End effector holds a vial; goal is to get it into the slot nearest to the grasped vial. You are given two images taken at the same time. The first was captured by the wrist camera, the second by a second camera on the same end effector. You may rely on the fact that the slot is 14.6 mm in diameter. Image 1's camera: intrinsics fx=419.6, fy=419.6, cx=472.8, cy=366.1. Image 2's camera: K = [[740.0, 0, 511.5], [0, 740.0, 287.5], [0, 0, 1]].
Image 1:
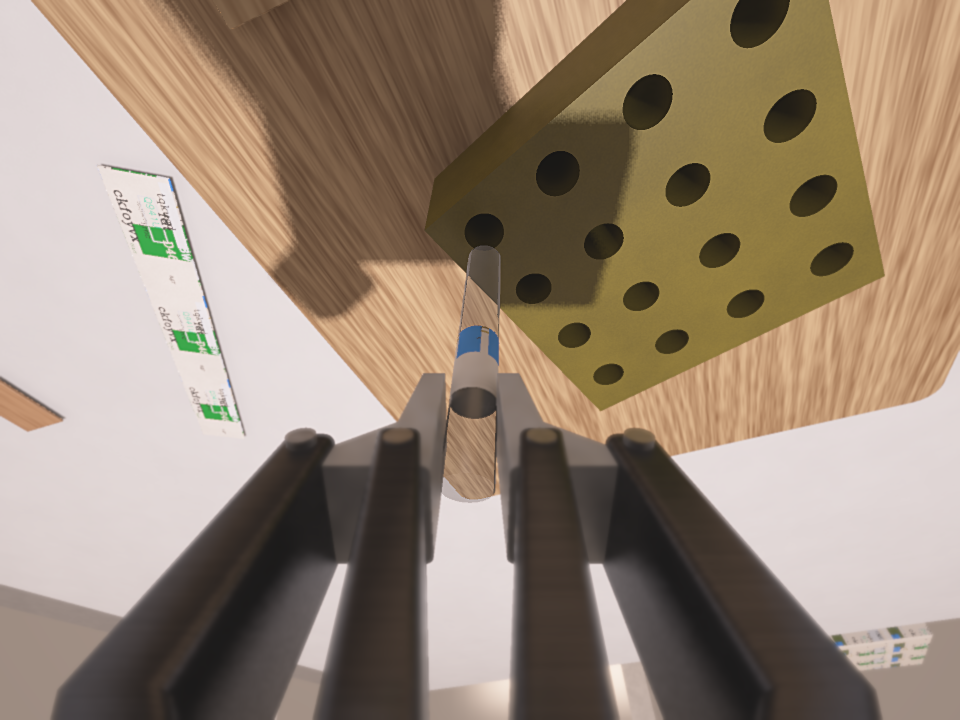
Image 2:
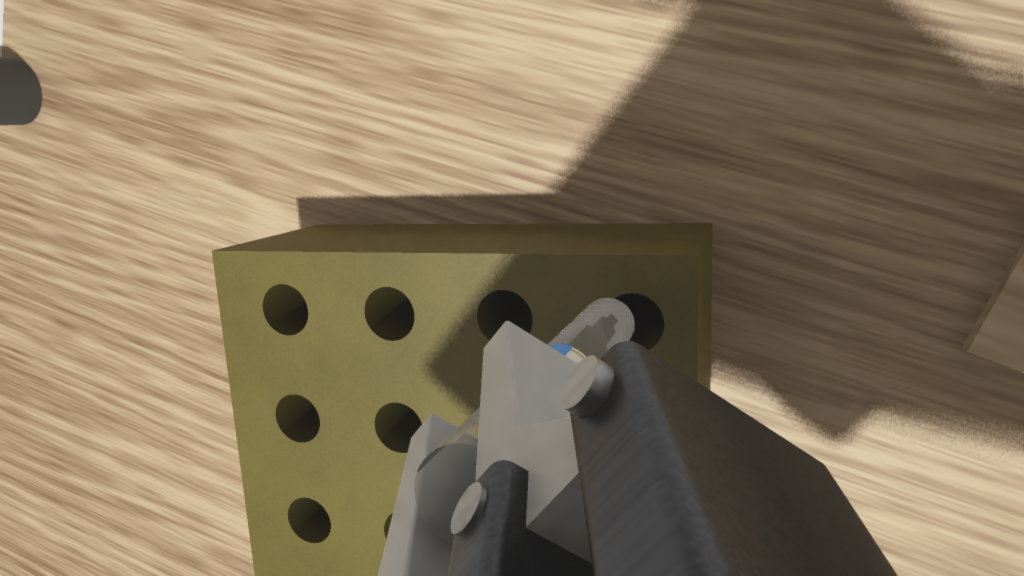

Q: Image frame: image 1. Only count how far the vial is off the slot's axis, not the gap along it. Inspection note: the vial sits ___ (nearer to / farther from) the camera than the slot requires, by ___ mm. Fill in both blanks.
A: Farther from, 4.6 mm
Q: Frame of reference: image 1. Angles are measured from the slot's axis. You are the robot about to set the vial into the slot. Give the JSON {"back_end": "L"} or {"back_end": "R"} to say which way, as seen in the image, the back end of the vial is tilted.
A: {"back_end": "L"}
